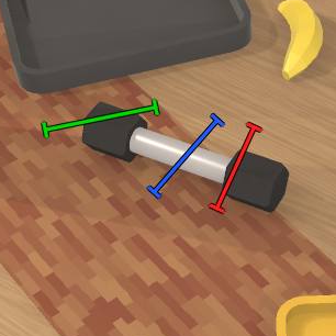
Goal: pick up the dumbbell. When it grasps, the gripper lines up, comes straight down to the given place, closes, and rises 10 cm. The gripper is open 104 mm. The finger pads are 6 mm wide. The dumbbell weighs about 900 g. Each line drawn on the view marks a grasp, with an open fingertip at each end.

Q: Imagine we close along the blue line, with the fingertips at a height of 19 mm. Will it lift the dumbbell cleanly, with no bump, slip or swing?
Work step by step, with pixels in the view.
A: Open fingertips: (154, 192) and (217, 120)
Way in: clear.
The fingers overlap it by 14 mm from their tips.
Width at the pads: 23 mm
Once gripped, the pads press on it head-on.
Weight: about 900 g
Center of mass: (183, 156), 1 mm horizontally from the middle of where it's gripped
The pads can hold that.
Answer: Yes
